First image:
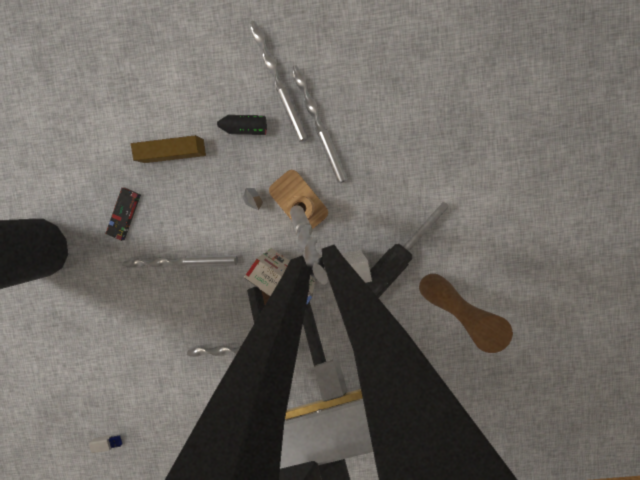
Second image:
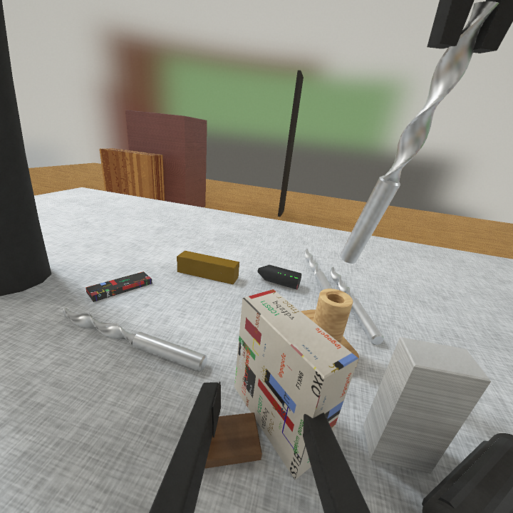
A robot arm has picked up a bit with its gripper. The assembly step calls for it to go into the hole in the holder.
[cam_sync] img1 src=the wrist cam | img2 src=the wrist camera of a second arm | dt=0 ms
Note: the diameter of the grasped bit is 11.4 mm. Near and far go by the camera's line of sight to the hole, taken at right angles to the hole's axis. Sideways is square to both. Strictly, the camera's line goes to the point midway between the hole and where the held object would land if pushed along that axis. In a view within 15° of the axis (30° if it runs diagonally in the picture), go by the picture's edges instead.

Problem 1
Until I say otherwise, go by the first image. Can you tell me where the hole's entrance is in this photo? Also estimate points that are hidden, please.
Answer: [299, 208]

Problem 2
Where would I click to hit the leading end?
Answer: [296, 212]

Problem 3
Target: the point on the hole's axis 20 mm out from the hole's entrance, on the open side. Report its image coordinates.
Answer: [297, 208]

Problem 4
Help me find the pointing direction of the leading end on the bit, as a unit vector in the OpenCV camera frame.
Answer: [-0.15, -0.31, 0.94]

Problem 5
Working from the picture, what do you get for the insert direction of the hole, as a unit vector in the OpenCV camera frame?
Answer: [0.03, -0.11, 0.99]

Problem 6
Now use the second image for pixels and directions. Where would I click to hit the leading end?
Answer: [347, 259]

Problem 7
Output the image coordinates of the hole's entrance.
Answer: [336, 297]

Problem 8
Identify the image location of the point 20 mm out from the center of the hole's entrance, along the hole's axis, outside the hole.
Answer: [342, 272]

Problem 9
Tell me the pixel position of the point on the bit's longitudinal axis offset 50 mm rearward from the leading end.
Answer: [384, 190]

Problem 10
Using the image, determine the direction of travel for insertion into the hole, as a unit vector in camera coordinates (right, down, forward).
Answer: [-0.10, 0.91, 0.41]

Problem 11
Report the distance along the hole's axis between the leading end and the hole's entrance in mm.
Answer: 32.0 mm

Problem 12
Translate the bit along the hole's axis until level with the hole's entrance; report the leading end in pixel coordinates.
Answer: [336, 299]

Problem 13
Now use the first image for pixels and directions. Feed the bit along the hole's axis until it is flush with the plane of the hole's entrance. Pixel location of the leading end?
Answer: [300, 211]

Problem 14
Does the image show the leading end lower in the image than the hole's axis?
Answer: Yes

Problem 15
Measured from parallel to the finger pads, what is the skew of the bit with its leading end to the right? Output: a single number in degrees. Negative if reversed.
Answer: -6

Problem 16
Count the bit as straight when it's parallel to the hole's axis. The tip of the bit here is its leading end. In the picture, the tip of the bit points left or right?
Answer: left

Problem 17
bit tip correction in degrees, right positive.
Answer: 10

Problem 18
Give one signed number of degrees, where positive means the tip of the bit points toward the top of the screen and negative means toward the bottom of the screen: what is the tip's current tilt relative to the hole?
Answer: 11

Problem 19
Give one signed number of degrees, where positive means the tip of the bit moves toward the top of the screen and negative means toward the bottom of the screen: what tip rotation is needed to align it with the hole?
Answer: -11

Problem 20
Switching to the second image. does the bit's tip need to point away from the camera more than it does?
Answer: no
